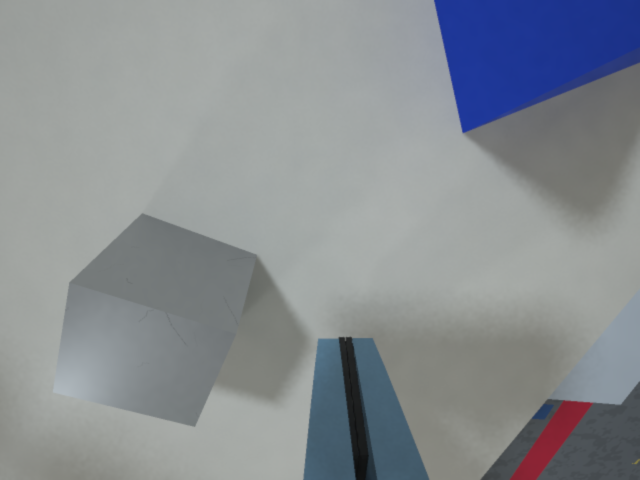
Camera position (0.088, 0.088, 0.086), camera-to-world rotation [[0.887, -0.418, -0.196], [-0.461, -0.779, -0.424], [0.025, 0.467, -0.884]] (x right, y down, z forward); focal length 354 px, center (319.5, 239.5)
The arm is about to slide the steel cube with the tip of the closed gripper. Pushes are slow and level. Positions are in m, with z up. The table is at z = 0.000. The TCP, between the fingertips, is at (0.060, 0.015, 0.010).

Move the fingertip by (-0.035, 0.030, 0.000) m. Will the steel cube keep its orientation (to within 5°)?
No

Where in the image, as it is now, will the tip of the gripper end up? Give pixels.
(182, 328)

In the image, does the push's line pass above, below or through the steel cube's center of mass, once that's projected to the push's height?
Below it
